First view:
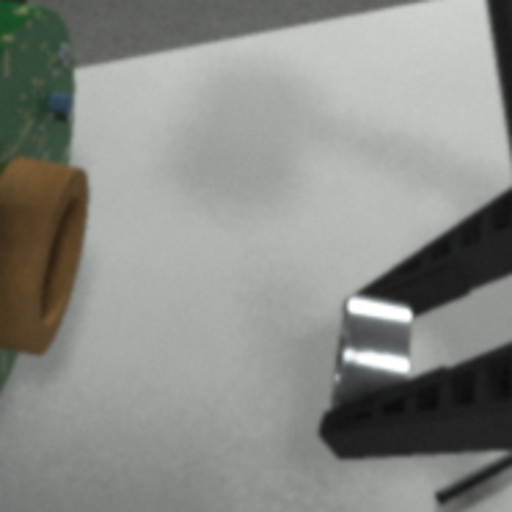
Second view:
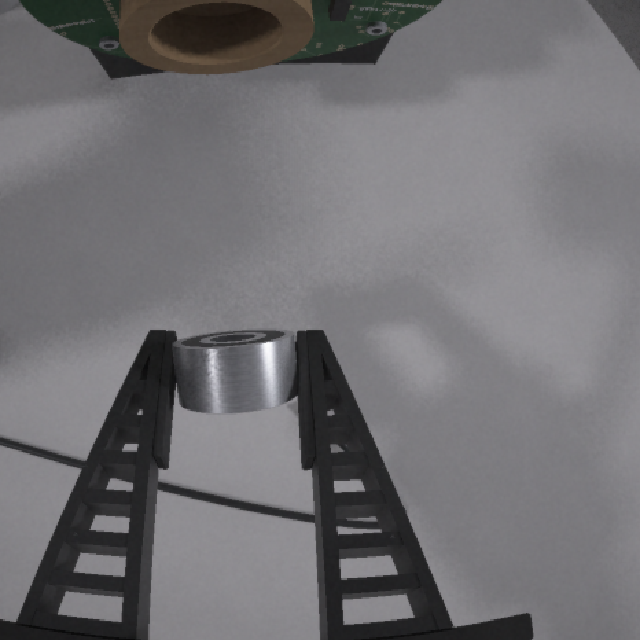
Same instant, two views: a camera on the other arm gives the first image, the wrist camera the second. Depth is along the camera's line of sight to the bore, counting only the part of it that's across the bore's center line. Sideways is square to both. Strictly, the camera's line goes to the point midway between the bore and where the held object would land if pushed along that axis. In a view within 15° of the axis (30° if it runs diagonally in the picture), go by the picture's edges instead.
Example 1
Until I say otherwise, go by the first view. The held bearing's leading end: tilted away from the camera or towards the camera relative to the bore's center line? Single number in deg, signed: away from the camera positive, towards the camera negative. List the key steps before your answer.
If it were straight, the held bearing would be seen about 92° from end-on
It's seen about 94° from end-on
Its rear end leans 94 - 92 = 2° away from the camera, so its leading end points towards the camera
So: -2
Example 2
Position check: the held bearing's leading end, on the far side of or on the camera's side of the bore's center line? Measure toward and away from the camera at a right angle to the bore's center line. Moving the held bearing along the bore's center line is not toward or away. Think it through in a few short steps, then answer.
The first view: leading end at x=340, y=357, bore at x=62, y=259
The second view: leading end at x=233, y=337, bore at x=216, y=36
Let g be the gap along the axis, d the offset away from the first view's camera, and s the offset downward in the first view
s ≈ 9.7 mm
In the first view it looks 68.8 mm out along the axis: 0.98 g + 0.21 d = 68.8
In the second view it looks 0.0 mm across the axis (right is positive): 0.74 d - 0.67 s = 0.0
Solving: g = 68.3 mm, d = 8.8 mm
So: far side
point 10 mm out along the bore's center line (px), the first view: x=103, y=267
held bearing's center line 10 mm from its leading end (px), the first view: x=382, y=365
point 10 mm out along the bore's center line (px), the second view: x=218, y=75
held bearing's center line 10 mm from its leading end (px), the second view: x=237, y=379
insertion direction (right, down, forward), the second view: [-0.06, -0.99, -0.10]
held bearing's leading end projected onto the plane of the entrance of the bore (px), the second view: x=217, y=60
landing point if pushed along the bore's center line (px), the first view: x=60, y=303
